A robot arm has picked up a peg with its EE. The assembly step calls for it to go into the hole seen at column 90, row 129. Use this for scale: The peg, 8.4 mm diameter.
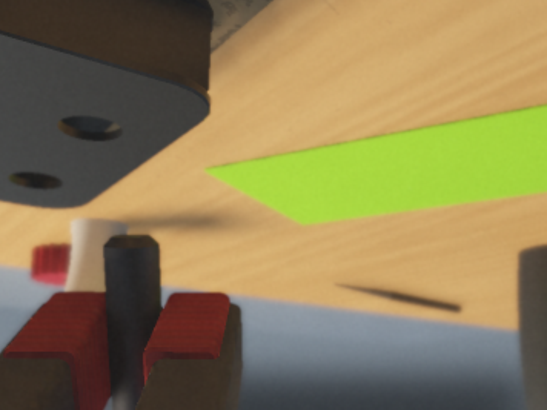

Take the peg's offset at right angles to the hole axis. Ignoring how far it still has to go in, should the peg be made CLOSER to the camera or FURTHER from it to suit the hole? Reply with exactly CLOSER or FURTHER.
FURTHER

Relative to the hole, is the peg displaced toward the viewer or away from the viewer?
Toward the viewer

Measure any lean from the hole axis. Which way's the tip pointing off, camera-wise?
Toward the camera.

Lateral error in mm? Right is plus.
7.2 mm

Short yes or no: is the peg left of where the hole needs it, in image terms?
No

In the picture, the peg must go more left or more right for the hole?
More left

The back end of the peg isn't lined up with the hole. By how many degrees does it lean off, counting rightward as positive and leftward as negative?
+6°

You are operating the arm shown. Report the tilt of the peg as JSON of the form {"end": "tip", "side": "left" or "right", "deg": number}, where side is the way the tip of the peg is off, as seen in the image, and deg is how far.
{"end": "tip", "side": "left", "deg": 6}

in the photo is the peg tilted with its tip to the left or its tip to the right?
left
